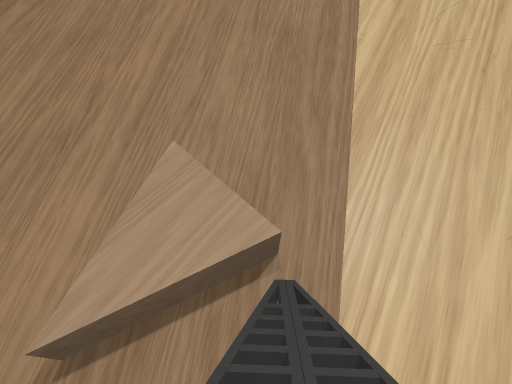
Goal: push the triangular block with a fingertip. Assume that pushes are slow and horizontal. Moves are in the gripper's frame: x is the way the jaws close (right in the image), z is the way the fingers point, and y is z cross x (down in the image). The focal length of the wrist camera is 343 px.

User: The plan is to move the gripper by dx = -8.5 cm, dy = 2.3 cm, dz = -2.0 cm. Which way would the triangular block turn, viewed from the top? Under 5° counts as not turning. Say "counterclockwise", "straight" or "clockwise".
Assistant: straight

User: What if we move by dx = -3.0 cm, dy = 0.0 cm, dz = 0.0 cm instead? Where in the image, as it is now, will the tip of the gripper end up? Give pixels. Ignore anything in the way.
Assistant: (205, 283)

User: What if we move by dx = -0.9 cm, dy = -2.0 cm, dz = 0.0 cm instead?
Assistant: (261, 233)
